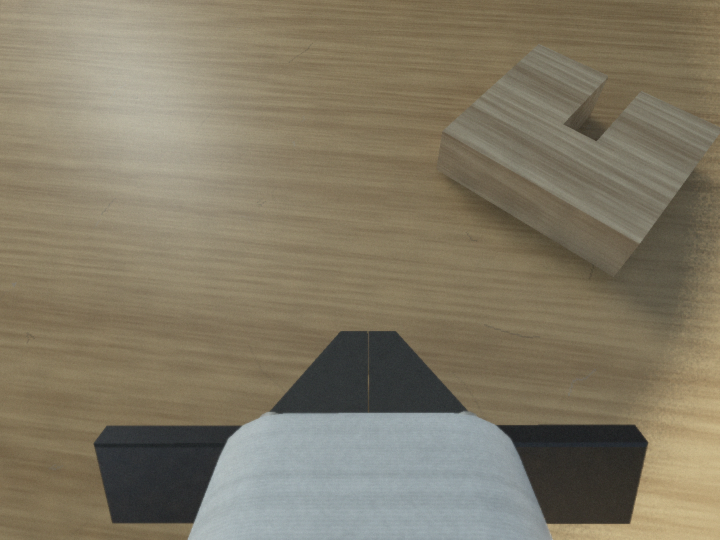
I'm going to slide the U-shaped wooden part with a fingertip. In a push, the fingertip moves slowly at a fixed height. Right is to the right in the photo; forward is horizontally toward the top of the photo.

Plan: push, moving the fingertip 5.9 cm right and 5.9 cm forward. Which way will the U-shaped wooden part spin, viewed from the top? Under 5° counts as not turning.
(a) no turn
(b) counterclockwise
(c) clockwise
a
